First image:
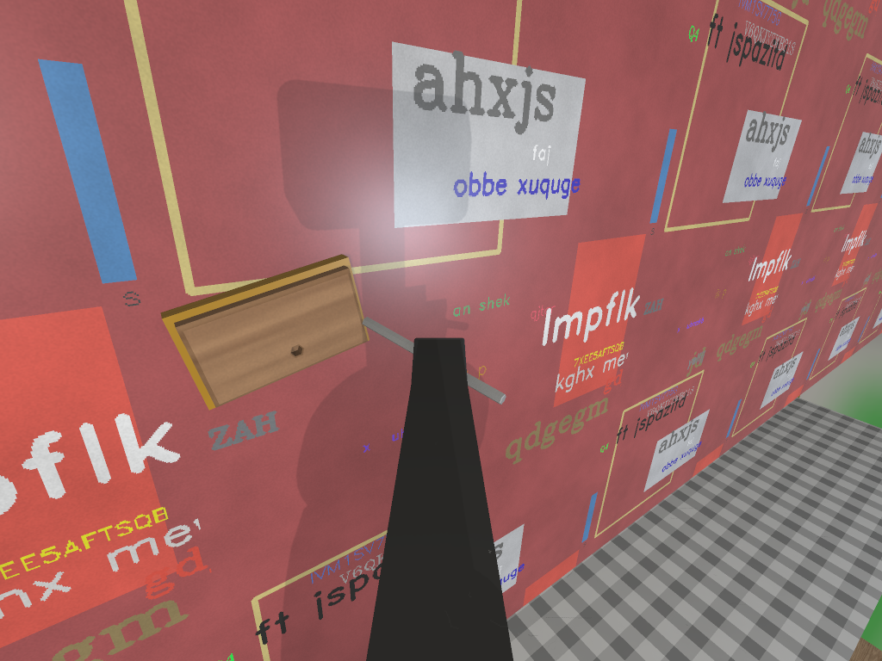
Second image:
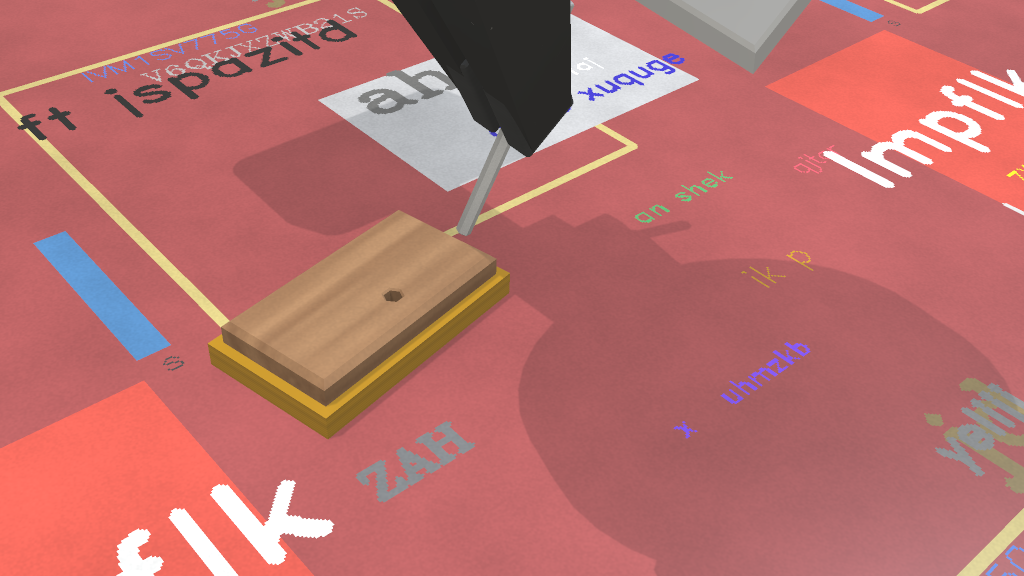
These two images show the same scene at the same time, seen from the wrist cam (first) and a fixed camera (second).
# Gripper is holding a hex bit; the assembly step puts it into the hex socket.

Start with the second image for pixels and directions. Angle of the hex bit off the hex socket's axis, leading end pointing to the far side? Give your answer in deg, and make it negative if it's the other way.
-3
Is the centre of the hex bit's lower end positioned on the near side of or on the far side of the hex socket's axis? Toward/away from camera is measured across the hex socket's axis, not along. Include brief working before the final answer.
The second image: leading end at (463, 231), hex socket at (393, 294)
The first image: leading end at (365, 321), hex socket at (297, 351)
Let g be the gap along the axis, d the offset away from the second image's camera, and s the offset to the right in the second image
s ≈ 16.2 mm
In the second image it looks 14.3 mm out along the axis: 0.77 g + 0.64 d - 0.03 s = 14.3
In the first image it looks 25.8 mm across the axis (right is positive): 0.92 d + 0.39 s = 25.8
Solving: g = 1.6 mm, d = 21.2 mm
Answer: far side
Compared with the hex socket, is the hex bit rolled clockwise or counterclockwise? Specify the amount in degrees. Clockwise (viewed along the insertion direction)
2° counterclockwise
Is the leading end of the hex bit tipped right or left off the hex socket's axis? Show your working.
Leading end at (463, 231)
20 mm back along its center line: (494, 162)
If it were straight, that would be at (464, 160)
The difference has a component of 30.3 px right
At about 4.41 px/mm, that's 30.3 / 4.41 = 6.9 mm
Its rear end leans asin(6.9 / 20) = 20° that way, so its leading end points left
Answer: left
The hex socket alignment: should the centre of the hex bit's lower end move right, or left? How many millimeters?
16.2 mm left
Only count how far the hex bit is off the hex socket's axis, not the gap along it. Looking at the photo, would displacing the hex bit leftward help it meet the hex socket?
Yes
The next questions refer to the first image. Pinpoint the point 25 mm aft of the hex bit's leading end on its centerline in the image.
(415, 349)
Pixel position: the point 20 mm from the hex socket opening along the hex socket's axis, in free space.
(316, 374)
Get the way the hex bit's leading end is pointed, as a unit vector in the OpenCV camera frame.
[-0.78, -0.40, 0.48]
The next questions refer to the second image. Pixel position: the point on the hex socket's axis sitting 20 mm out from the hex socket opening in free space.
(390, 221)
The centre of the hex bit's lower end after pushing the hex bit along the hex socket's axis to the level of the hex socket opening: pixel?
(462, 237)
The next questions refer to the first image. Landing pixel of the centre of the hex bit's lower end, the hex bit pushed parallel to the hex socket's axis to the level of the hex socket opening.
(363, 319)
